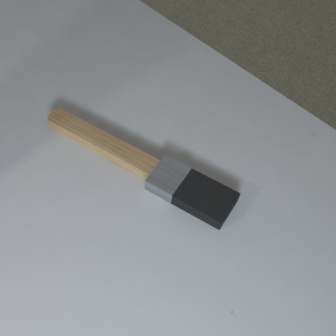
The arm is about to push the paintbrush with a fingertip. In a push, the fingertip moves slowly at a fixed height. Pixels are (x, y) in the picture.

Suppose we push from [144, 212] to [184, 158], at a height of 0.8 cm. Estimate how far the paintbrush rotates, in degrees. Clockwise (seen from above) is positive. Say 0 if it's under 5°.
-25

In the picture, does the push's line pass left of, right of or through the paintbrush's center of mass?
Right of it

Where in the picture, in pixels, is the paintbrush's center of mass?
[146, 167]
